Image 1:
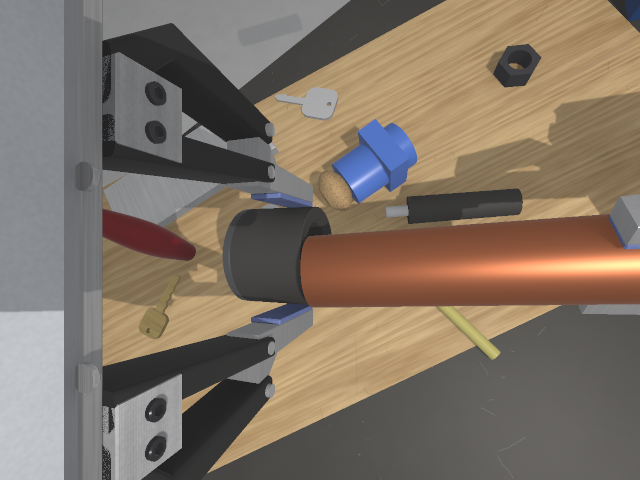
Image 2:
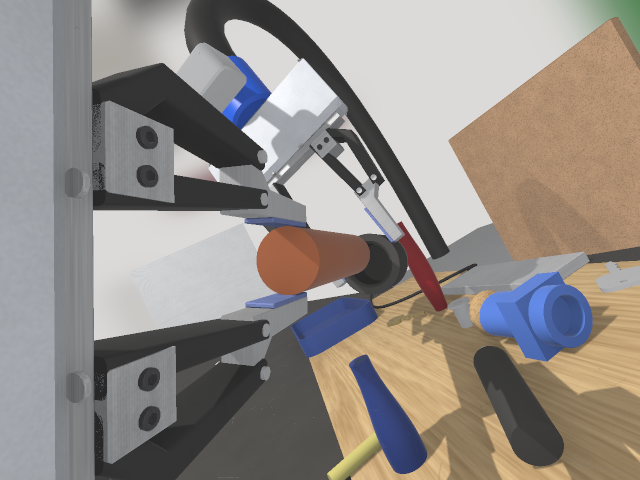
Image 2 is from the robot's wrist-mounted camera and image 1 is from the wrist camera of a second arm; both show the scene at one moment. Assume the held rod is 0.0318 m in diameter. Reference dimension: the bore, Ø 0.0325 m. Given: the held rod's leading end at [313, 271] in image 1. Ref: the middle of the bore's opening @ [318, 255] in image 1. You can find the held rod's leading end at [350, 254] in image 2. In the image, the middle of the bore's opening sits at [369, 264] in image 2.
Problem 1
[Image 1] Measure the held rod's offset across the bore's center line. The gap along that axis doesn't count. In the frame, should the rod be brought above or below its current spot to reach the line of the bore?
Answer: Above
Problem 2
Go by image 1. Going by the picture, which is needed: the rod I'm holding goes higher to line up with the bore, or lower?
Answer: higher
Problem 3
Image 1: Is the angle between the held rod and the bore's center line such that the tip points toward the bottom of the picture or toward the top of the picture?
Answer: down
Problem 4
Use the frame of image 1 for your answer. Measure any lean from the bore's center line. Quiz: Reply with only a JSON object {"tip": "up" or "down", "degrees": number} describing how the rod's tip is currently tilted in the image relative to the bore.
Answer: {"tip": "down", "degrees": 4}
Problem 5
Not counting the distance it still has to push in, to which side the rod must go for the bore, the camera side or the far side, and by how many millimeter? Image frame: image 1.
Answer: To the far side, 15 mm.
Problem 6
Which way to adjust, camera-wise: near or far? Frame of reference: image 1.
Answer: Far.
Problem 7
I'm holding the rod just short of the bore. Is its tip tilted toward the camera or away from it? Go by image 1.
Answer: Toward the camera.
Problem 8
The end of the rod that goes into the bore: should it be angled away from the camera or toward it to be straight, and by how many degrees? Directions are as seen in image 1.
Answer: Away from the camera, 2°
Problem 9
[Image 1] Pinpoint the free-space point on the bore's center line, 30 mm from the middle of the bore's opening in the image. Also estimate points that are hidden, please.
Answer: [379, 256]
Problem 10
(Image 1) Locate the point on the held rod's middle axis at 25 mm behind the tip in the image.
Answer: [368, 269]
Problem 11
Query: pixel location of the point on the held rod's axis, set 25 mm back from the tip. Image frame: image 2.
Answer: [341, 255]
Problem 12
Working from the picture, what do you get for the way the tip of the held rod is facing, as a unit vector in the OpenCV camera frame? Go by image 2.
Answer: [0.32, 0.01, 0.95]
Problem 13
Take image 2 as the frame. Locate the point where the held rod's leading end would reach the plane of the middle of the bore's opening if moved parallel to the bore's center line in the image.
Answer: [351, 254]
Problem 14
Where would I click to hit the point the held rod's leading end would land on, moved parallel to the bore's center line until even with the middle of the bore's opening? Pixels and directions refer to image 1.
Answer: [307, 271]
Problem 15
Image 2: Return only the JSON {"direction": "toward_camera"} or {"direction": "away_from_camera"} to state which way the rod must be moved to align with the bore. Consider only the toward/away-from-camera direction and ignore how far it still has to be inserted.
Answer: {"direction": "toward_camera"}
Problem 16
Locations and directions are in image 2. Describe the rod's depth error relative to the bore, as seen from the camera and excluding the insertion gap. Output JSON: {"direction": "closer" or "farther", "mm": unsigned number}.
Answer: {"direction": "farther", "mm": 13}
